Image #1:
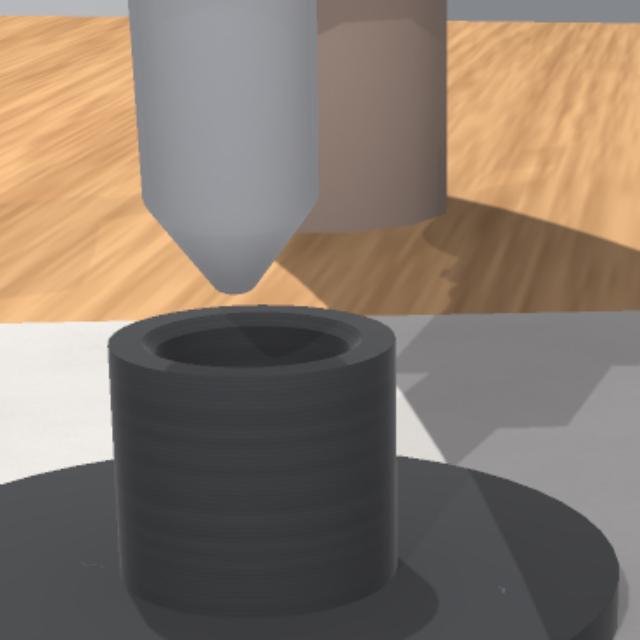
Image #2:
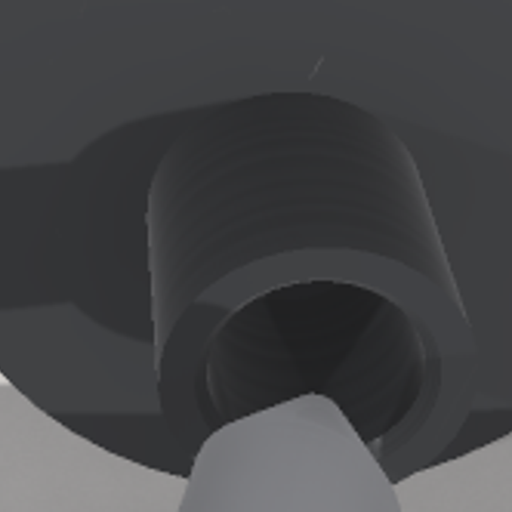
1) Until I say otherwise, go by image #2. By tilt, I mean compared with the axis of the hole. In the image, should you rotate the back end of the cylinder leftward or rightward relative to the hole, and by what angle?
Rightward, 18°
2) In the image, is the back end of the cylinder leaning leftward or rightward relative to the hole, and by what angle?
Leftward, 18°
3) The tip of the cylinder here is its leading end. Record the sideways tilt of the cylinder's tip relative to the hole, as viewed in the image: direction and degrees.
Right, 18°
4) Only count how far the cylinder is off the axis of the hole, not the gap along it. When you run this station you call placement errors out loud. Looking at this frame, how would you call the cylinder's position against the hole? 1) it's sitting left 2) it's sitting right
1
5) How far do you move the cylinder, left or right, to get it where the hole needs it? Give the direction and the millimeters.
0.7 mm right
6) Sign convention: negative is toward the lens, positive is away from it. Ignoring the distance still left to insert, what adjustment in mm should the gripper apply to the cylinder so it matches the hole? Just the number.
2.0
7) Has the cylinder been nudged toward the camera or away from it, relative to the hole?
Toward it
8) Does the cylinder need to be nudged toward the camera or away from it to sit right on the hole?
Away from it
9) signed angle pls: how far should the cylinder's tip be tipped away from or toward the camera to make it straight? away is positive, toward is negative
-5°
